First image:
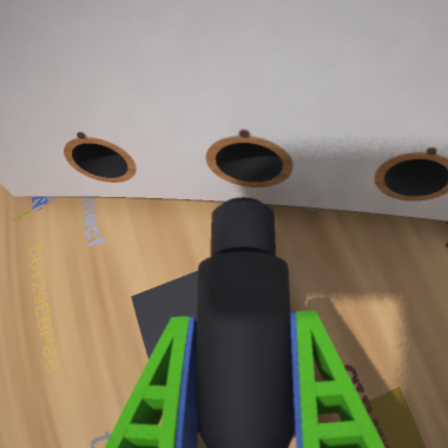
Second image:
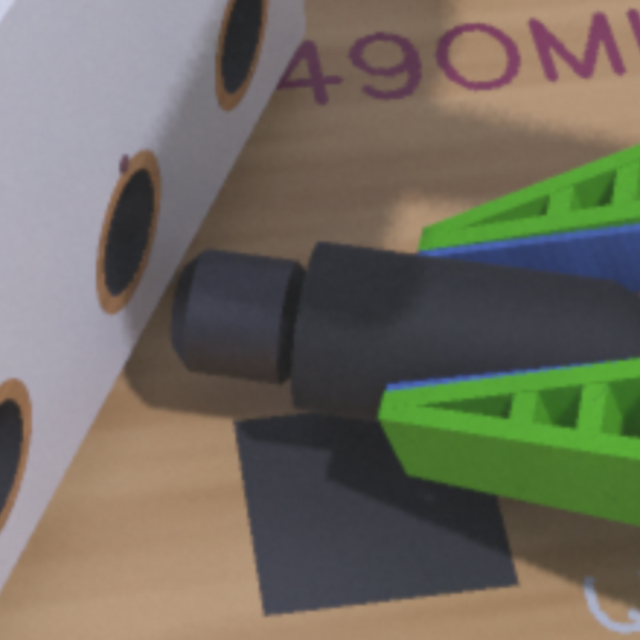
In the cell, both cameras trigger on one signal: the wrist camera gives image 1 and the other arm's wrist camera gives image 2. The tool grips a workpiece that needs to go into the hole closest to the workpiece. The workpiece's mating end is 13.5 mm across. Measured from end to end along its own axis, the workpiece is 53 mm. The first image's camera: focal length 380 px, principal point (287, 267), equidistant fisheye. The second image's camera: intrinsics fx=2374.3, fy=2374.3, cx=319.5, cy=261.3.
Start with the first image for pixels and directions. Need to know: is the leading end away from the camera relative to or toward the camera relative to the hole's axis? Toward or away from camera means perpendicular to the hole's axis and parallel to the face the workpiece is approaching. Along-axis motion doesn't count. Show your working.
The first image: leading end at (243, 208), hole at (249, 163)
The second image: leading end at (181, 307), hole at (129, 232)
Let g be the gap along the axis, d the offset away from the first image's camera, and s the offset to the right in the first image
s ≈ 0.3 mm
In the first image it looks 9.7 mm out along the axis: 0.82 g + 0.57 d = 9.7
In the second image it looks 6.6 mm across the axis (down is positive): 0.81 d - 0.59 s = 6.6
Solving: g = 6.0 mm, d = 8.4 mm
=> away
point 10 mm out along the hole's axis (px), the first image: (242, 205)
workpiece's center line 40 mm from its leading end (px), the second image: (550, 358)
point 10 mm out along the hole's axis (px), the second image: (217, 252)
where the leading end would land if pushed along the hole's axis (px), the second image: (129, 295)
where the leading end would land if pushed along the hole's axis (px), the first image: (246, 185)

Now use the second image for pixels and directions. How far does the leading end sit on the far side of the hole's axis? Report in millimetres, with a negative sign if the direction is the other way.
5.2

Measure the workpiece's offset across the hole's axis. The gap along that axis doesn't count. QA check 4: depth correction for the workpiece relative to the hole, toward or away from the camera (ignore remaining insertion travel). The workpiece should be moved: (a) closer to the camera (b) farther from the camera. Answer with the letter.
a
